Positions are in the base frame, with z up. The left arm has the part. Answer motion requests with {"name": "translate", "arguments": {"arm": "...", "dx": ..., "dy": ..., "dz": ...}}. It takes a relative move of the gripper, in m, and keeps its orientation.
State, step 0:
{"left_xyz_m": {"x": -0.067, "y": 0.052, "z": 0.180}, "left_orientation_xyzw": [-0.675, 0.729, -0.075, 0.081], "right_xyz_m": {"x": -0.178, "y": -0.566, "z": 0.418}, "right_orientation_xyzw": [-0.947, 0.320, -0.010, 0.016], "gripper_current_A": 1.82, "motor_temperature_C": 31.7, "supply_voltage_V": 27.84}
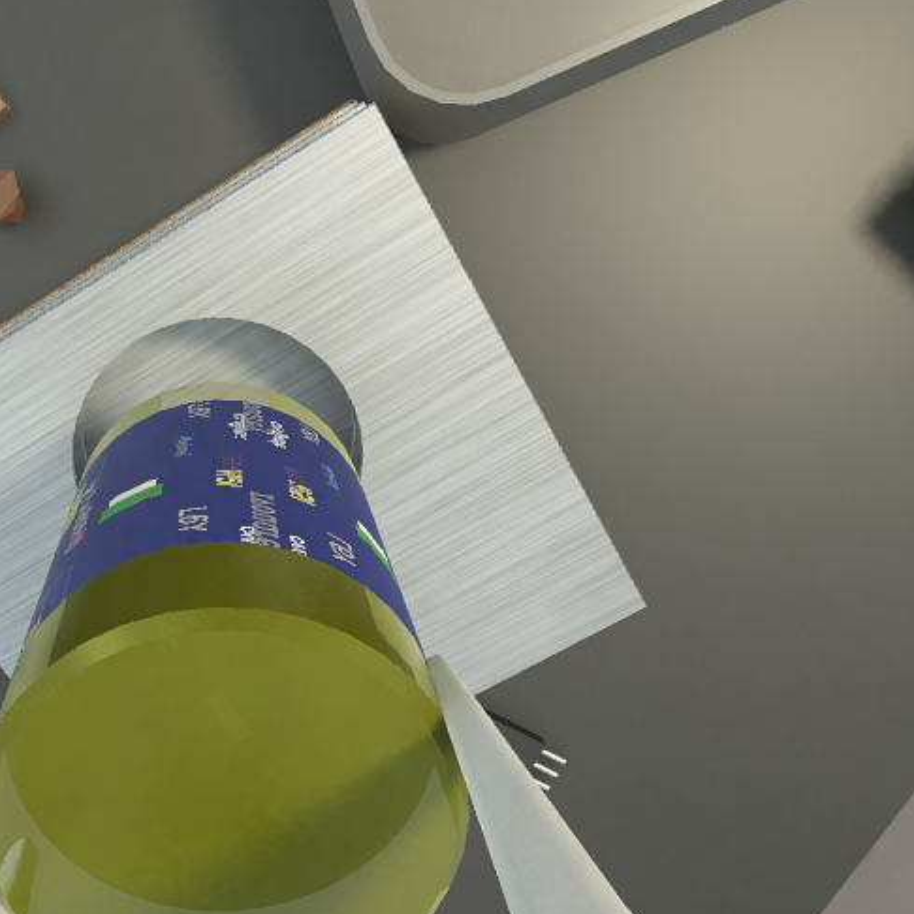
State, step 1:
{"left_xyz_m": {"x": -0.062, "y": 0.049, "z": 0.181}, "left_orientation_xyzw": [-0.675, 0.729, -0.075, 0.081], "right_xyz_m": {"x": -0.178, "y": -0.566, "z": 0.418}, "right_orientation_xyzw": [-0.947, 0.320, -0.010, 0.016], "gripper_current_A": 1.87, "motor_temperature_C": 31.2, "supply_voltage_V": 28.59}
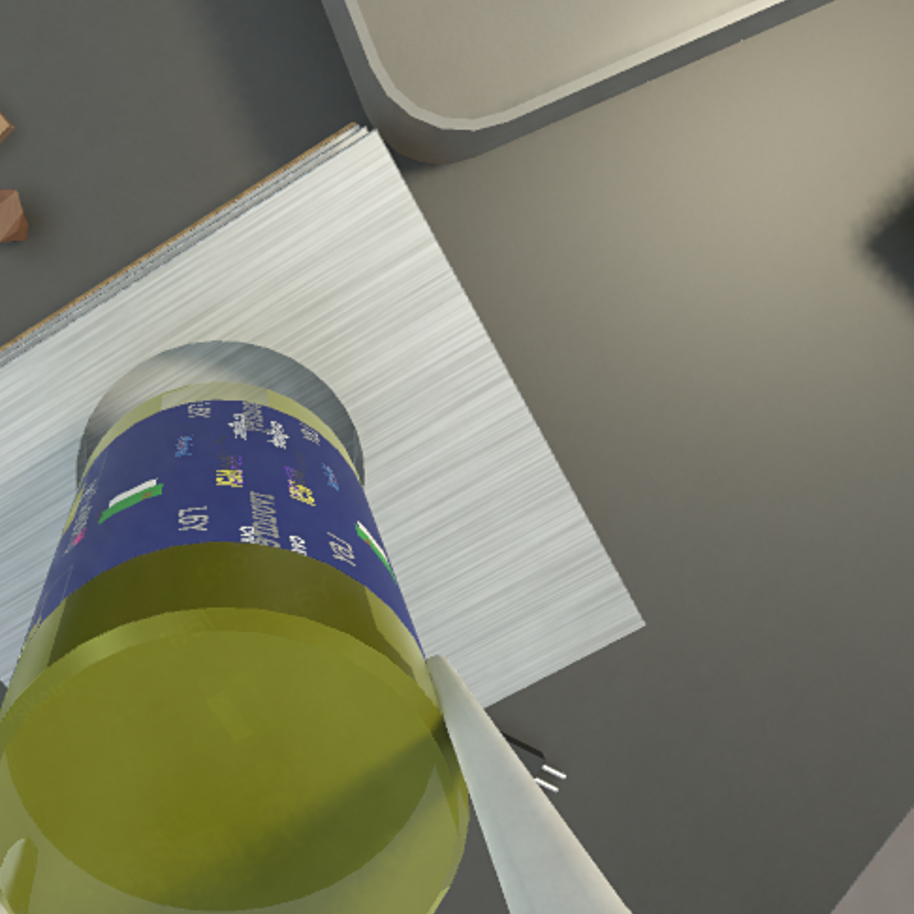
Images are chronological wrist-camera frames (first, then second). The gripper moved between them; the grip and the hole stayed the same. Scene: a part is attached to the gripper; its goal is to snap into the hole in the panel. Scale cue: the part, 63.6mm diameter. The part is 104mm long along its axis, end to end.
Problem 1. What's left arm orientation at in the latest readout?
[-0.675, 0.729, -0.075, 0.081]
